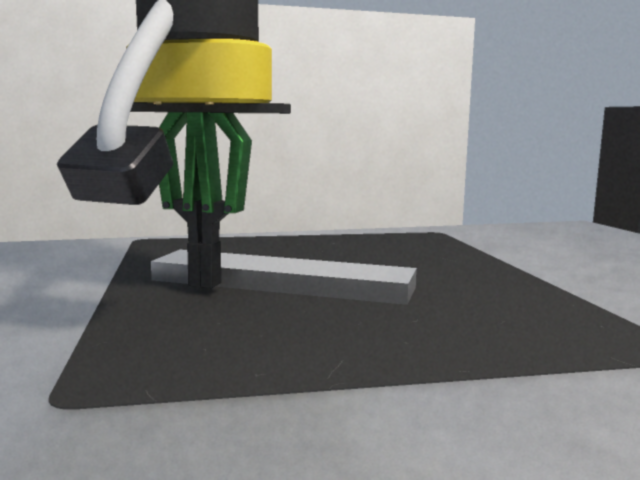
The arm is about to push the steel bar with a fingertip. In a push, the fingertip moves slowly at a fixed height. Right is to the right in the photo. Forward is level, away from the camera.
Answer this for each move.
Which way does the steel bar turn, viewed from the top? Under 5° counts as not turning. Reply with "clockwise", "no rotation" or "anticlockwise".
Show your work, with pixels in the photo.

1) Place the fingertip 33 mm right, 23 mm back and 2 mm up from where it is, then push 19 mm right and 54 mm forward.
Center of mass: (282, 274)
Path: (251, 292) to (286, 271)
The line of the push goes through the center of mass.
That leaves almost no lever to turn it.
Answer: no rotation
